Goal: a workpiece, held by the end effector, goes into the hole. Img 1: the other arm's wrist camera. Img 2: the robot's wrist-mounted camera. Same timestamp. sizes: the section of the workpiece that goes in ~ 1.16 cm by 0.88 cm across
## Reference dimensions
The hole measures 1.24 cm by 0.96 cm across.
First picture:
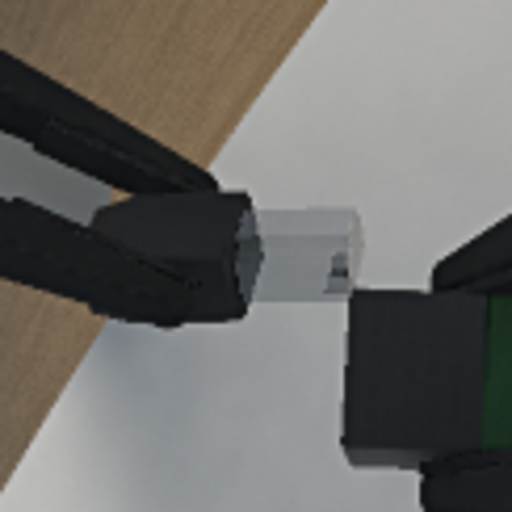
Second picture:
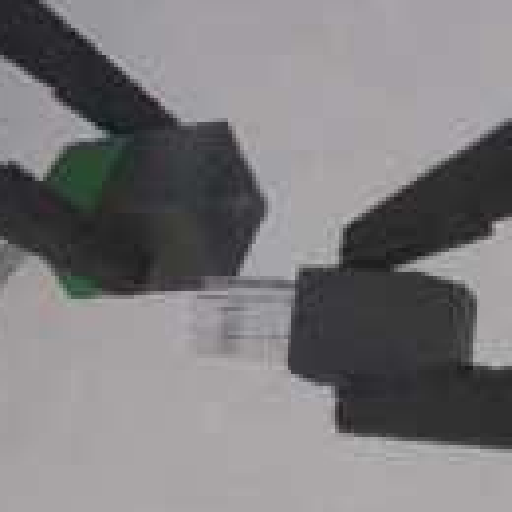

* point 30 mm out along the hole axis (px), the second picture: (420, 189)
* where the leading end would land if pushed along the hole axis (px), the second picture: (201, 320)
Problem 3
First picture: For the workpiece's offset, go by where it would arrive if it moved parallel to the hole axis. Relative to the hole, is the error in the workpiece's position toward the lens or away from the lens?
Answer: Away from the lens
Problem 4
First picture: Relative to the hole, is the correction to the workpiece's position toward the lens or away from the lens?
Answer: Toward the lens
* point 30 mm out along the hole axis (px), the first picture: (116, 374)
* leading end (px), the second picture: (206, 320)
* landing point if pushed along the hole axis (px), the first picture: (362, 254)
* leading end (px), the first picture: (356, 254)
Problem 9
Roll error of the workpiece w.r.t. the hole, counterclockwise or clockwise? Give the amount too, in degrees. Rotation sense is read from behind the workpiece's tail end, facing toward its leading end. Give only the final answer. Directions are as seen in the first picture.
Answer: counterclockwise, 31 degrees
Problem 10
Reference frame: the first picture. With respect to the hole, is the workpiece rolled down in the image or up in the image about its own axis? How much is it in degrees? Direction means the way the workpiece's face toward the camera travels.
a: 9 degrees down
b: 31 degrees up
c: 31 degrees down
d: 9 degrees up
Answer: b
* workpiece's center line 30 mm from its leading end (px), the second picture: (412, 333)
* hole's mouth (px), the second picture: (227, 204)
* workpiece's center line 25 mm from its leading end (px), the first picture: (176, 257)
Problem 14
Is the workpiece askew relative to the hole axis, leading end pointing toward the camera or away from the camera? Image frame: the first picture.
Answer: toward
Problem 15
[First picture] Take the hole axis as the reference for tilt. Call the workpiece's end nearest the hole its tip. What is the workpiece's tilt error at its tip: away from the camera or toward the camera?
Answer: The tip is off by 7° toward the camera.
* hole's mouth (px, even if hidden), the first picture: (350, 381)
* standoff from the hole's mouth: 1 mm
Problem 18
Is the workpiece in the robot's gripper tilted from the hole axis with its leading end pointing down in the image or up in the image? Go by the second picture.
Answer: up
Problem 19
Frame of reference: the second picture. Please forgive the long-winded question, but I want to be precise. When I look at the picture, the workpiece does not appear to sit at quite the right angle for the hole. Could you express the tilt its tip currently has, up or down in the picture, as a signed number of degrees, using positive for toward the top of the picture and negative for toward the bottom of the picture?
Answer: +5°
